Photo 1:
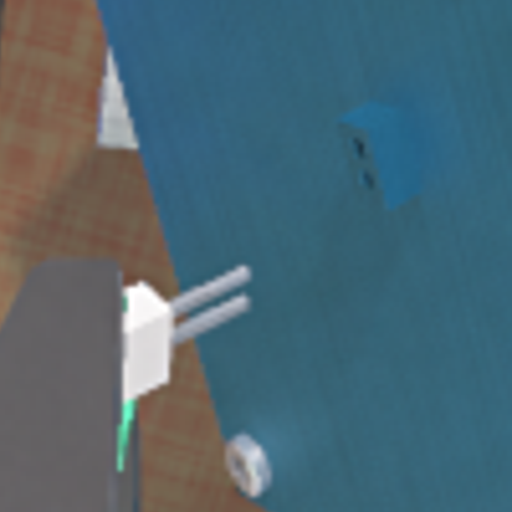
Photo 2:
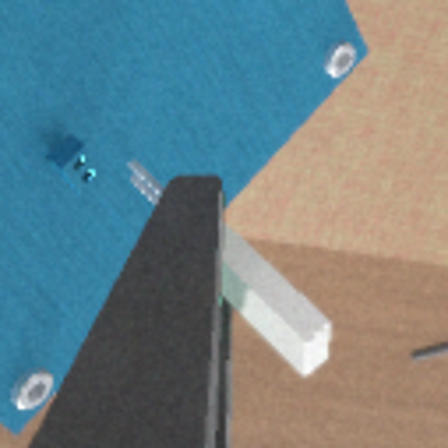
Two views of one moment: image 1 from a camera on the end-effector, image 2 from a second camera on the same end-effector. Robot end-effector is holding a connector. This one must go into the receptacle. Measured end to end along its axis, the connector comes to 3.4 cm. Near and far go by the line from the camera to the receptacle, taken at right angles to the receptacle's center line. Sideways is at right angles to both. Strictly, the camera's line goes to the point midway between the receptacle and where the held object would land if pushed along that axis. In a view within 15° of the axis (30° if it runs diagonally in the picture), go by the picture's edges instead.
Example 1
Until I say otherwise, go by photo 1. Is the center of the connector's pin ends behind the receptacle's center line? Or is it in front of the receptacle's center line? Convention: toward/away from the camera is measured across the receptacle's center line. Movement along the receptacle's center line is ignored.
behind
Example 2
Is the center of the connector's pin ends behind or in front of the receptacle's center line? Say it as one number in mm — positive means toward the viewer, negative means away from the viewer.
-4.9
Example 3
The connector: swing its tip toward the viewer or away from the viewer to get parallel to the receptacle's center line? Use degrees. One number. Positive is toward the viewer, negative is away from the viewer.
6.4
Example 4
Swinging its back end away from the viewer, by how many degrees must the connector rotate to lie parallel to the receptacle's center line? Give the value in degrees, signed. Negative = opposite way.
6.4
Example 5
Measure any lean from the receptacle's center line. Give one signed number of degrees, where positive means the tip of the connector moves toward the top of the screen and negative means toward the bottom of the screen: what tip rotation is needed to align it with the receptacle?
3.8
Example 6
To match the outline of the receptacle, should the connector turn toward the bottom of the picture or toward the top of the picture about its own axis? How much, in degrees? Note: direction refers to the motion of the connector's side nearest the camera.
Can't tell exactly from this view: probably between 36.0 degrees up and 5.0 degrees up. I'd look again from closer, or from another side.
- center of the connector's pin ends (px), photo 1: [245, 287]
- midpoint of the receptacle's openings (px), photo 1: [362, 164]
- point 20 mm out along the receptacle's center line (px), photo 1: [128, 296]
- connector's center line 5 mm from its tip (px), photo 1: [187, 315]
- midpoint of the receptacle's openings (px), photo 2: [84, 170]
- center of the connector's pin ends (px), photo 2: [132, 170]
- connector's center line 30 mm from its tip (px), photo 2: [296, 329]
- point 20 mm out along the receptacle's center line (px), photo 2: [183, 250]
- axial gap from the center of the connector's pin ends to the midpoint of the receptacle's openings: 10.3 mm
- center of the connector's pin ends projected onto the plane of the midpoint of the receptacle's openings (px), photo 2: [82, 131]
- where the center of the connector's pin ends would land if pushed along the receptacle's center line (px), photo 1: [359, 221]
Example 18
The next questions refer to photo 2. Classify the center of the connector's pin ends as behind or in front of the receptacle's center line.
in front
